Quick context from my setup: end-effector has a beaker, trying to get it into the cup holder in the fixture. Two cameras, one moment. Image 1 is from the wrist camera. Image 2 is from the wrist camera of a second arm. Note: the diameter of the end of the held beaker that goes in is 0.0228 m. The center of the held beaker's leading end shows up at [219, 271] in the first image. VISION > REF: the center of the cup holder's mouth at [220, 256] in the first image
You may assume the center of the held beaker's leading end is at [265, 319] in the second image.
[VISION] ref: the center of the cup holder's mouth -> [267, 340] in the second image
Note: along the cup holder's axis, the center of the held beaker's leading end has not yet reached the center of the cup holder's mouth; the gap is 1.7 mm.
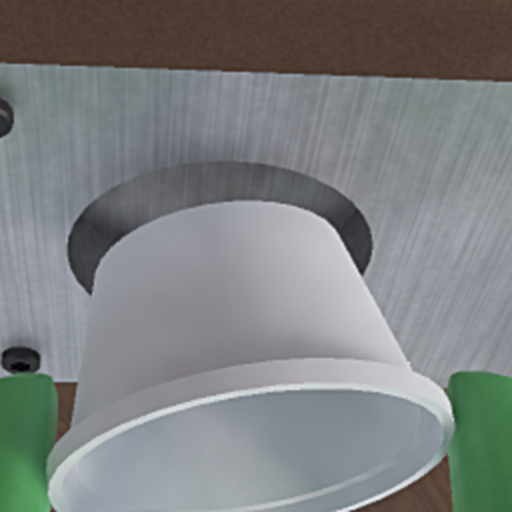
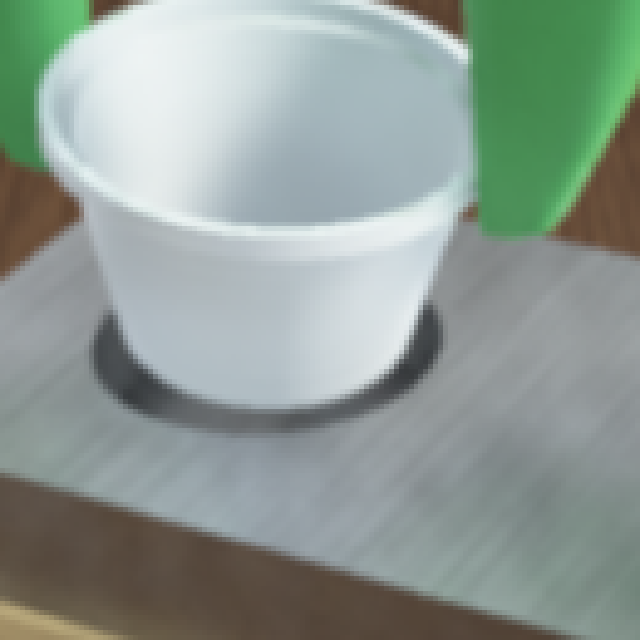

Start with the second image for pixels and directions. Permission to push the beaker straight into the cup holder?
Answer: Not yet. Tilt the beaker's tail end 5 degrees to the left and 6 degrees away from the viewer, pivoting on its leading end. Then push it straight in.
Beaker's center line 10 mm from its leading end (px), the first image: [236, 369]
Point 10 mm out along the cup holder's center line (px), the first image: [222, 351]
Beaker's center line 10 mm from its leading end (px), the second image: [268, 213]
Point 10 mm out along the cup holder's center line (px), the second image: [258, 228]
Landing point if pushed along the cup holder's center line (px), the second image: [267, 338]
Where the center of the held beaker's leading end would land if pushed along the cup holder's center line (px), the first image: [218, 255]
